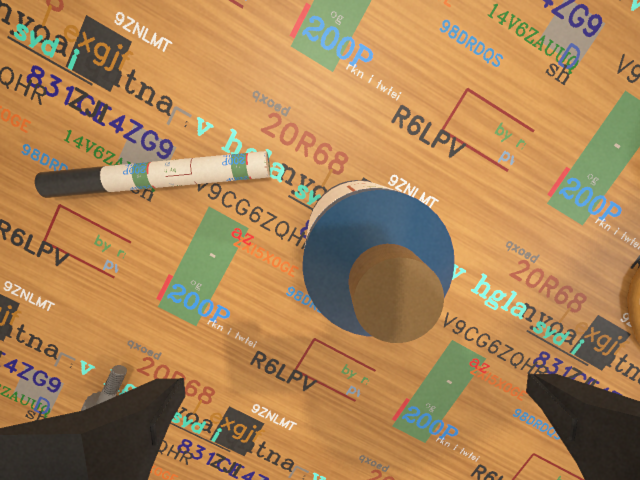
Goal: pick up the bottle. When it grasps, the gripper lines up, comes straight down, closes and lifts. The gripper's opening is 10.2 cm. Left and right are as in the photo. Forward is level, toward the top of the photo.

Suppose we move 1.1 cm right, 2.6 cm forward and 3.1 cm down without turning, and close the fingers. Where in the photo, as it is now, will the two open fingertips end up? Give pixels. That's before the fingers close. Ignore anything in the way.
(240, 272) and (518, 269)

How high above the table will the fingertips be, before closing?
10.9 cm

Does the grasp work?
Yes.

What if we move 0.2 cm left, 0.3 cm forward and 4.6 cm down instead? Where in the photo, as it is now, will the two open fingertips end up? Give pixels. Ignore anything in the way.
(219, 316) and (462, 312)

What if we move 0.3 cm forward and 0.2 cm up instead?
(181, 383) and (531, 378)
